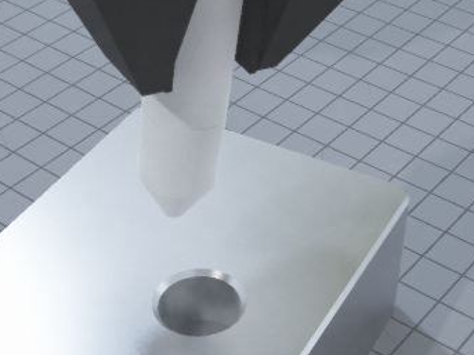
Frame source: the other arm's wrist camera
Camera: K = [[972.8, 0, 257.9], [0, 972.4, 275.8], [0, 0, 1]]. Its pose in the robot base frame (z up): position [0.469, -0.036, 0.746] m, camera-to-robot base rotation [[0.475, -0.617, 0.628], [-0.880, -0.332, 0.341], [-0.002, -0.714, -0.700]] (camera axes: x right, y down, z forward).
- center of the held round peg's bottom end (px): (173, 210)
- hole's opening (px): (199, 301)
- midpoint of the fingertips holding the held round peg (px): (191, 64)
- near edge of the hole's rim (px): (201, 332)
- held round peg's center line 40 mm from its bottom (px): (190, 48)
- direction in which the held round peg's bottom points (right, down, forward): [-0.14, 0.73, 0.67]
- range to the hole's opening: 22.1 cm
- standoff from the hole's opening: 20 mm
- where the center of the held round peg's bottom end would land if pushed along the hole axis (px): (178, 275)
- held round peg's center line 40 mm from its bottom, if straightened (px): (160, 50)

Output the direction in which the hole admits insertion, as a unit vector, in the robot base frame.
[0.00, 0.00, -1.00]

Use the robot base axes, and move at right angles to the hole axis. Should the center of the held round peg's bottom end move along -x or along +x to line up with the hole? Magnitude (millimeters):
-x, 5 mm

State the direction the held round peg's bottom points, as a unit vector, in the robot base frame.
[-0.10, 0.11, -0.99]

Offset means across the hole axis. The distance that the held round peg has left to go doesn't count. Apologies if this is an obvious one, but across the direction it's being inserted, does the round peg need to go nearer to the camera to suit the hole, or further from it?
nearer

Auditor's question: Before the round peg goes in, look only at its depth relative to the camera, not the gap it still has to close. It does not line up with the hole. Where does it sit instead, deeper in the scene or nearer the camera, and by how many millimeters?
Deeper in the scene, 9 mm

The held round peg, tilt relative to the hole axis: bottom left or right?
left

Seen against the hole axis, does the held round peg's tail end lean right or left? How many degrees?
right, 8°

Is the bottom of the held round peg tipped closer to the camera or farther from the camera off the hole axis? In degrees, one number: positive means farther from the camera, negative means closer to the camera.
-1

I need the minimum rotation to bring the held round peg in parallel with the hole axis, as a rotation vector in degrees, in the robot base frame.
[-6, -6, 0]
